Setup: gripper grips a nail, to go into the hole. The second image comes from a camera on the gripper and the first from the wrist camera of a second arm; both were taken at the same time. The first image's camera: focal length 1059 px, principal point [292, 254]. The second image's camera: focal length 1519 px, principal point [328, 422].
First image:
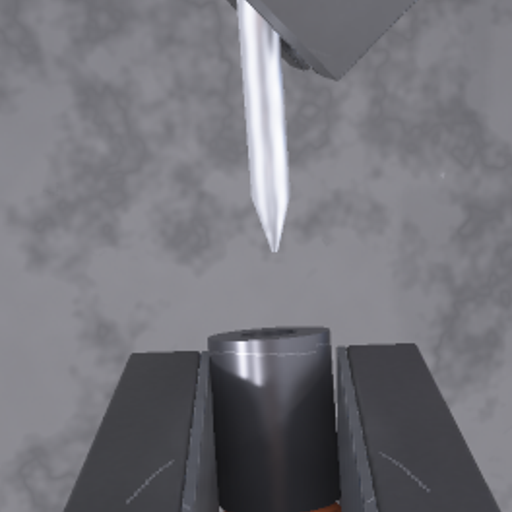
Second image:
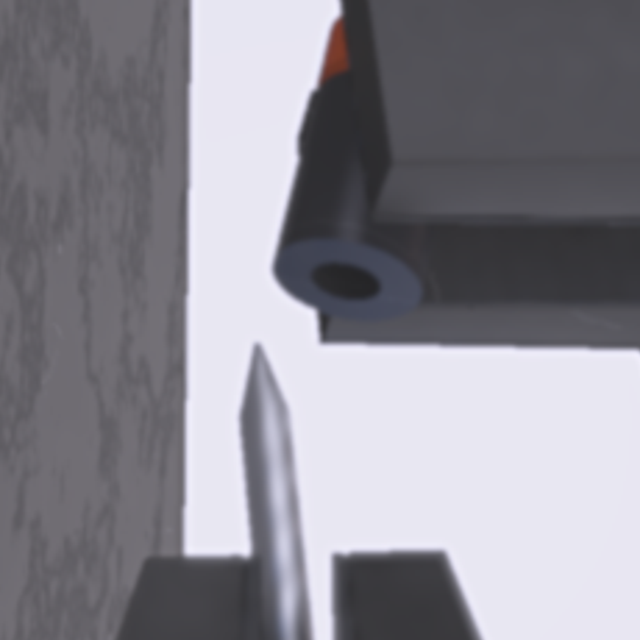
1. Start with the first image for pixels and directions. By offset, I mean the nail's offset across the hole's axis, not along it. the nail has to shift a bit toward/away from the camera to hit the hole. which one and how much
toward, 6.1 mm
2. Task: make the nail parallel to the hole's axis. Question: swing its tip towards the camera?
yes
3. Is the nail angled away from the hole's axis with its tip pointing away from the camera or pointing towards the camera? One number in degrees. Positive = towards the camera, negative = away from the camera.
-18
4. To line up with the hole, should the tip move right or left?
left
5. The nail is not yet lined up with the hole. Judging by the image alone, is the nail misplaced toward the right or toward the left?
Toward the right
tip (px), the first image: [274, 251]
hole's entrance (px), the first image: [268, 333]
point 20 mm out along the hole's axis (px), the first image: [255, 144]
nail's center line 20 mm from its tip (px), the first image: [262, 71]
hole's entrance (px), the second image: [346, 281]
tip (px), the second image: [257, 344]
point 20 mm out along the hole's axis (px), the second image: [298, 495]
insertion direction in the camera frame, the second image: [0.19, -0.89, 0.42]
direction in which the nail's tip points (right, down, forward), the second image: [-0.11, -0.92, 0.37]
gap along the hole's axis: 8.5 mm
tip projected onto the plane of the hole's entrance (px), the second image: [279, 256]
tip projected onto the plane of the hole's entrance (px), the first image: [279, 327]
